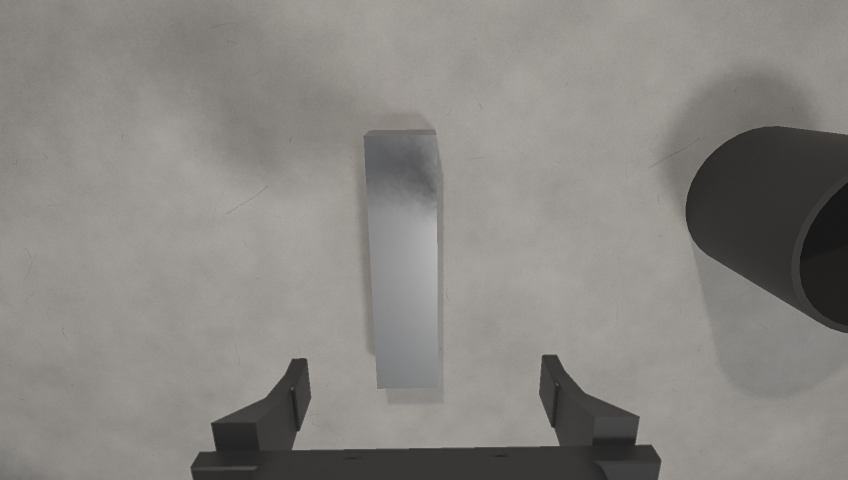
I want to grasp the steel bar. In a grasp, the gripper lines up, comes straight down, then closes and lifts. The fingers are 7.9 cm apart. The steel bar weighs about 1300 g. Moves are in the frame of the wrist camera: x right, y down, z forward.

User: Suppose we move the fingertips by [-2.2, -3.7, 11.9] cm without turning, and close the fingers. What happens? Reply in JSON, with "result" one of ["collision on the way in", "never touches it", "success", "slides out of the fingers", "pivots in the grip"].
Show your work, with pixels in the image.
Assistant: Open fingertips: [320, 257] and [453, 255]
Their height above the table: 1.5 cm
Way in: clear.
The fingers overlap it by 1.5 cm from their tips.
Width at the pads: 3.7 cm
Once gripped, the pads press on it head-on.
Weight: about 1300 g
Center of mass: [405, 263], 0.4 cm horizontally from the middle of where it's gripped
The pads can hold that.
Answer: {"result": "success"}
